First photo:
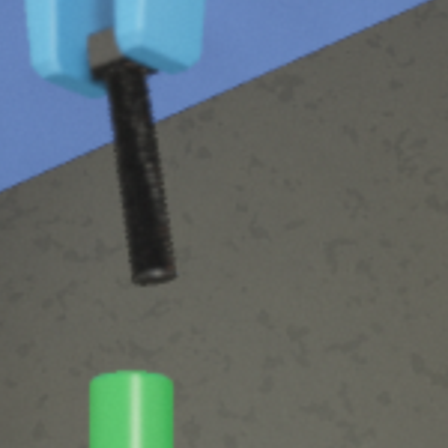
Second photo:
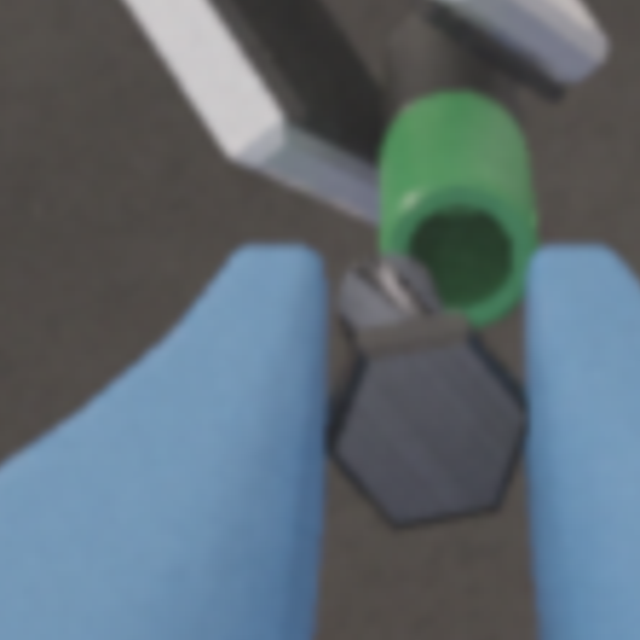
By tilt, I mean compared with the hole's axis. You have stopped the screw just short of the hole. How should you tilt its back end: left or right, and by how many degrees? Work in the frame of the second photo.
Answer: Left, 4°
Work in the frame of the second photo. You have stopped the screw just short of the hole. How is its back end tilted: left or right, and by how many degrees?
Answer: Right, 4°
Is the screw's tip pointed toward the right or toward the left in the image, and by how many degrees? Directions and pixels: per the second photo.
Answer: Toward the left, 4°
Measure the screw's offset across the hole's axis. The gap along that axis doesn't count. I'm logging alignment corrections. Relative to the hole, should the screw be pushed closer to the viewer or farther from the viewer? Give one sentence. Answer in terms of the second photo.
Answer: It should be pushed farther from the viewer.
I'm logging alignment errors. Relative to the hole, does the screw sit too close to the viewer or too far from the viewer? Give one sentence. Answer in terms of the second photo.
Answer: It sits too close to the viewer.
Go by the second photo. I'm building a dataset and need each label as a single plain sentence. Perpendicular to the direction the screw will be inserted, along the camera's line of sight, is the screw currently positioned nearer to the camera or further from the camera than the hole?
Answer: It is positioned nearer to the camera.
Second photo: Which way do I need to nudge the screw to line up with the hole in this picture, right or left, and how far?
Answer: Right, 3.7 mm
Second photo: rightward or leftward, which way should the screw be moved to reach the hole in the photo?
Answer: rightward
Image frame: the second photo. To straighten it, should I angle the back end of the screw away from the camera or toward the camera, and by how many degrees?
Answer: Away from the camera, 7 degrees
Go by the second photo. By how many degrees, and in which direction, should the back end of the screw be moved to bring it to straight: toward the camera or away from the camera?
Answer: 7°, away from the camera
